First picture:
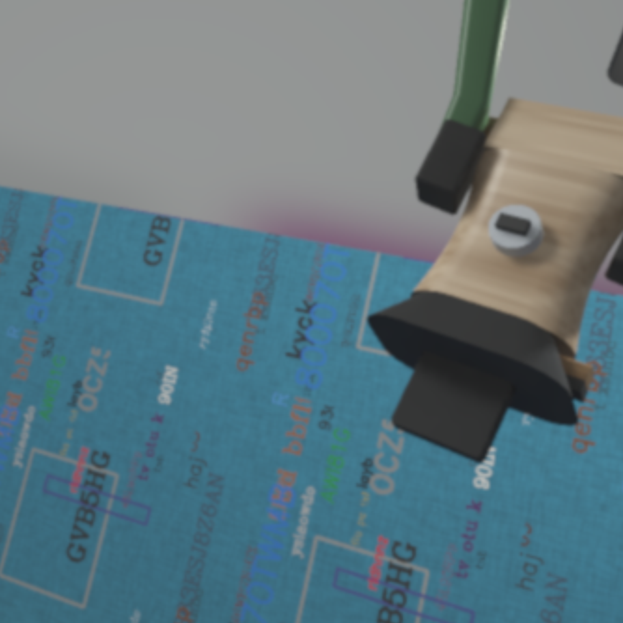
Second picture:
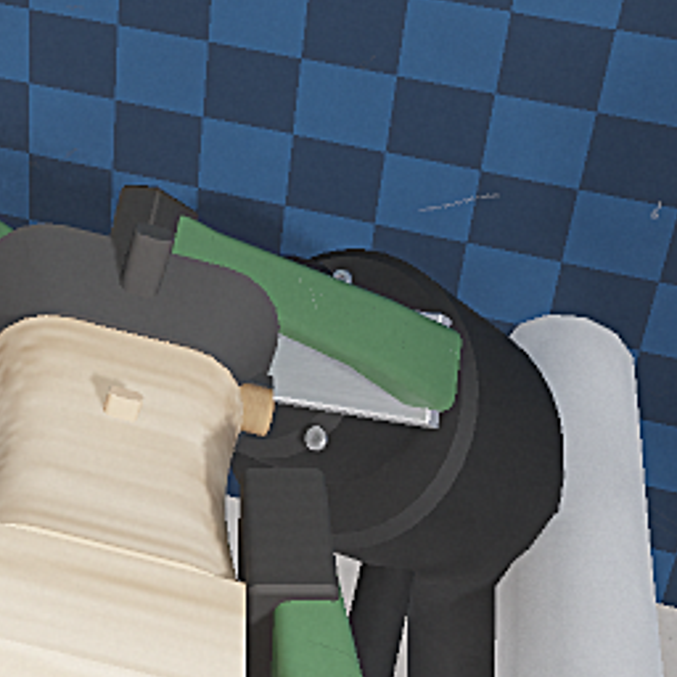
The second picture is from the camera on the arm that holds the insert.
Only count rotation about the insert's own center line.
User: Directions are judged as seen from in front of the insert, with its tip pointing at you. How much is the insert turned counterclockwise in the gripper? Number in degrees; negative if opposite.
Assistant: +15.0

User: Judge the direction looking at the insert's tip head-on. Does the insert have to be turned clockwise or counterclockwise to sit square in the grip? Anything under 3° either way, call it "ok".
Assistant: clockwise

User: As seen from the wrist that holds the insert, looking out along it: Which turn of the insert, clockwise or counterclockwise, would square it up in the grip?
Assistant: counterclockwise
